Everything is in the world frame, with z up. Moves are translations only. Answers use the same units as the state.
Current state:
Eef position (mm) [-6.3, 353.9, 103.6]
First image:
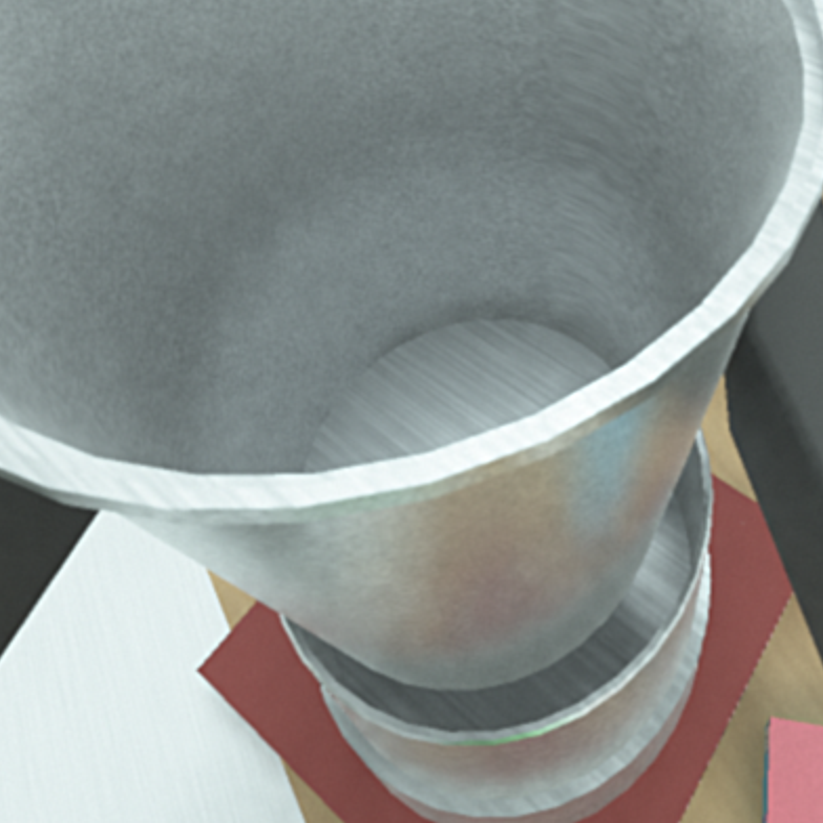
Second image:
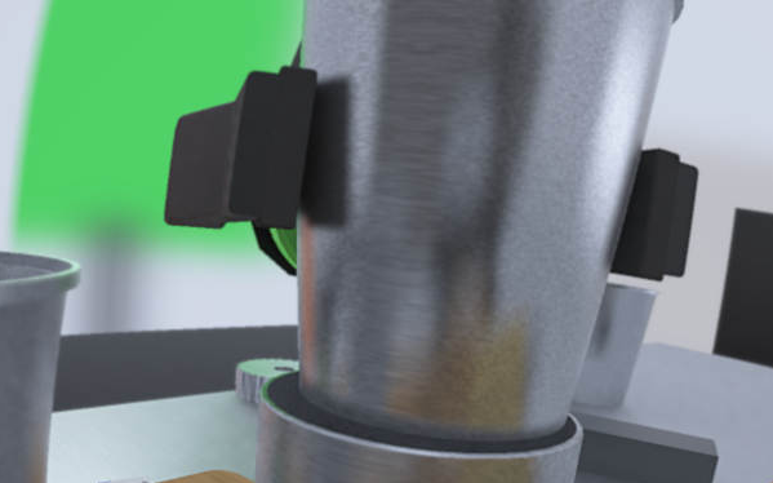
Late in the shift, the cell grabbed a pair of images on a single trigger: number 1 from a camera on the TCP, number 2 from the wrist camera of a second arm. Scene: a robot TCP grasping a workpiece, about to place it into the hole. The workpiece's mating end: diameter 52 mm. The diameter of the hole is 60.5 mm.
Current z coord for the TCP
103.6 mm
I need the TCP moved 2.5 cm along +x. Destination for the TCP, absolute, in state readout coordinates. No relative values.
[18.7, 353.9, 103.6]
